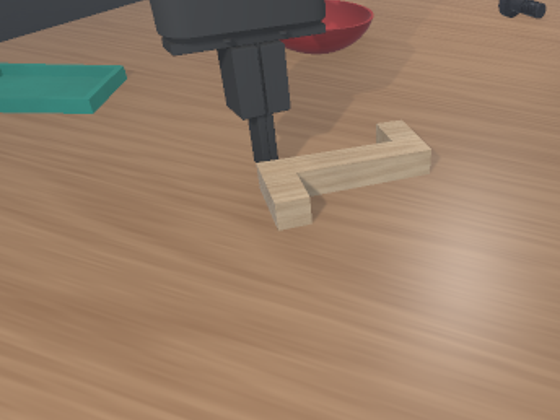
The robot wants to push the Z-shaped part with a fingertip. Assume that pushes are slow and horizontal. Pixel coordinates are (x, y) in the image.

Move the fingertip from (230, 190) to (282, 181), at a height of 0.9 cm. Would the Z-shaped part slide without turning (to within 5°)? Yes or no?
Yes
